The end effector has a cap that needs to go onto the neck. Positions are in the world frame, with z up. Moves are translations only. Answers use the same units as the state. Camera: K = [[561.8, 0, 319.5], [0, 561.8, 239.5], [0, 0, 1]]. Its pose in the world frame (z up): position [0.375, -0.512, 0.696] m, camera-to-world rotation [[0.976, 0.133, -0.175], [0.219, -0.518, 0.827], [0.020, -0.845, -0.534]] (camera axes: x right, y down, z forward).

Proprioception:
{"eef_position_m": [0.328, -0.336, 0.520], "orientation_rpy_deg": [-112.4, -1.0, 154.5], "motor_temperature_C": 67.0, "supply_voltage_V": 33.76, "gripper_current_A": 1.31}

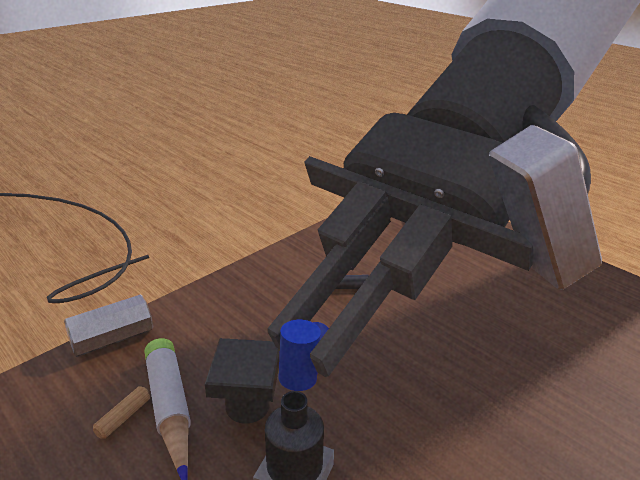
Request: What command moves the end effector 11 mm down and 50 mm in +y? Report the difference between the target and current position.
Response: [0.000, 0.050, -0.011]

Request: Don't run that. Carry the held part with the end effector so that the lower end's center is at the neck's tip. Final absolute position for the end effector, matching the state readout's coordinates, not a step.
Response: [0.327, -0.337, 0.506]
